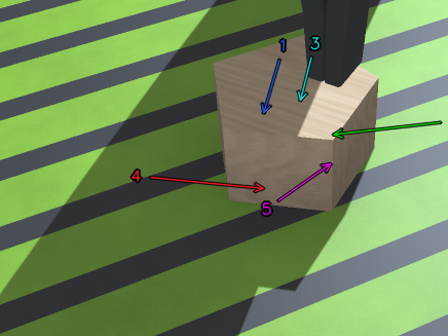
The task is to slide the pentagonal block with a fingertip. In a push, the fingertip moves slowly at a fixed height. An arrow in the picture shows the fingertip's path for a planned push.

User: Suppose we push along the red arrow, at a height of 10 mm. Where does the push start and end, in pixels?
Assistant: From [150, 177] to [263, 188]

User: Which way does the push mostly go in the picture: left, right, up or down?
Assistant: right

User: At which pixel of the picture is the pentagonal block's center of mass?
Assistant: [291, 123]

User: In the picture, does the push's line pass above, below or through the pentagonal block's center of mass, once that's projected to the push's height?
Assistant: Below it

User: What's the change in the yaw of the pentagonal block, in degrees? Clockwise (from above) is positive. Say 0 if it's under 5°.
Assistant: -29
